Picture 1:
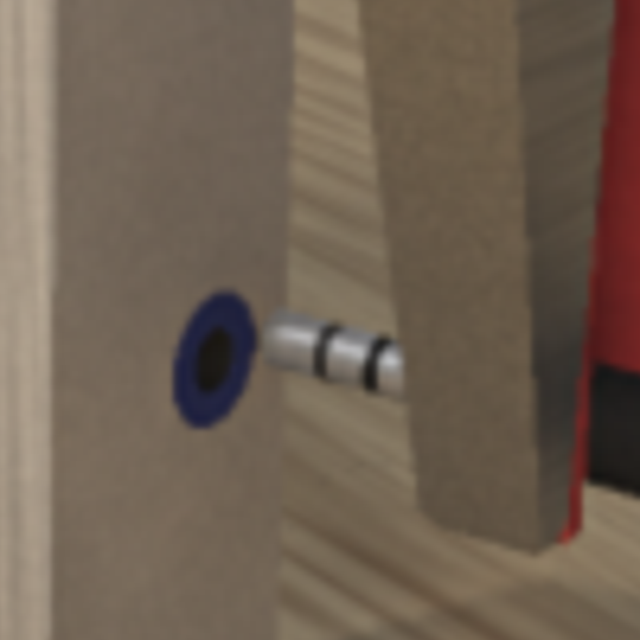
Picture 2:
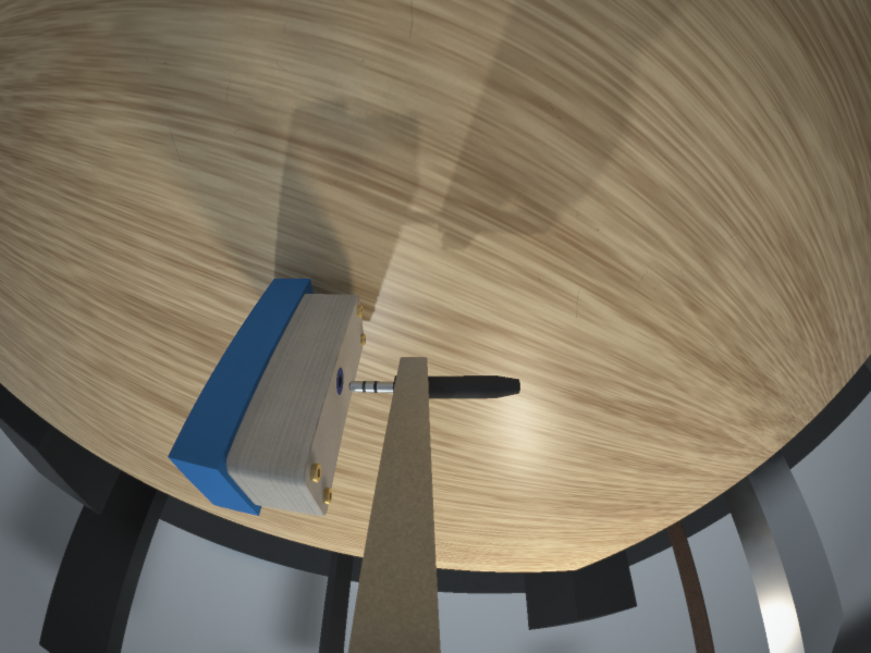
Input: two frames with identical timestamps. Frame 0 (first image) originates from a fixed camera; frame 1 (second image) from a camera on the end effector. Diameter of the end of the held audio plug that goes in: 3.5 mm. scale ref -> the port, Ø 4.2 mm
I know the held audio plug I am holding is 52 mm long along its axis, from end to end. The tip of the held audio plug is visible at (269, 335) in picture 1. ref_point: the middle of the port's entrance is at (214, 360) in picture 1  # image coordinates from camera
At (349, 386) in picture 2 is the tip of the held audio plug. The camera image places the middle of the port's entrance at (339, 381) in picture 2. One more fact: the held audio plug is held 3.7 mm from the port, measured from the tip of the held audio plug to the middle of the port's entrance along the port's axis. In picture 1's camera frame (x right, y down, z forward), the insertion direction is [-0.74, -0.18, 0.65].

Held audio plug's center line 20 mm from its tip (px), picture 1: (560, 414)
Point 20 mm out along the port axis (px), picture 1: (494, 435)
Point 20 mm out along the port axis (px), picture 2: (403, 384)
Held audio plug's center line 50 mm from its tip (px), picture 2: (513, 386)
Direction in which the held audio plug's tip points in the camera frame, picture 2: [-1.00, 0.00, -0.01]
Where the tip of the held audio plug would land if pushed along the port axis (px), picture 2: (338, 385)
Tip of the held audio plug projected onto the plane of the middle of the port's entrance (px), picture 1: (219, 322)
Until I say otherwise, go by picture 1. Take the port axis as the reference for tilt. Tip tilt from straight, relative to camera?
1.8° toward the camera.
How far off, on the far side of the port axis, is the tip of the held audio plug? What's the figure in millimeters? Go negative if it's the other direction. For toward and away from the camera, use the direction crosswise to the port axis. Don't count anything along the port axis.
0
